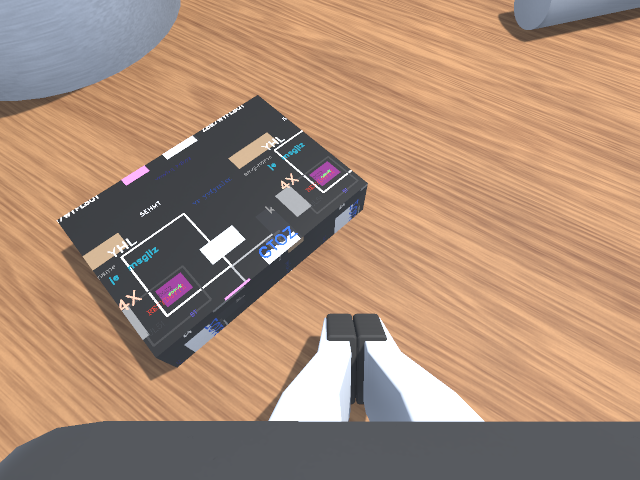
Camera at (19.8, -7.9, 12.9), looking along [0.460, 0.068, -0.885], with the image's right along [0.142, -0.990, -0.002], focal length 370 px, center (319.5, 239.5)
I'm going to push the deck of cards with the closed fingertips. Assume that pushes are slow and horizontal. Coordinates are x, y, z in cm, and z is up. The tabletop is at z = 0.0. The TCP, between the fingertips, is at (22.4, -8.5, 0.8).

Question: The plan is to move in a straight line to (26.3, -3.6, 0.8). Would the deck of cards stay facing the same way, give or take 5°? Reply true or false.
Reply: true

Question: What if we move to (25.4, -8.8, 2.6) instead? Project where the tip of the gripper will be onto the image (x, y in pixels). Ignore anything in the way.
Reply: (376, 238)

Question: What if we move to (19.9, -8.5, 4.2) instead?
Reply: (351, 430)
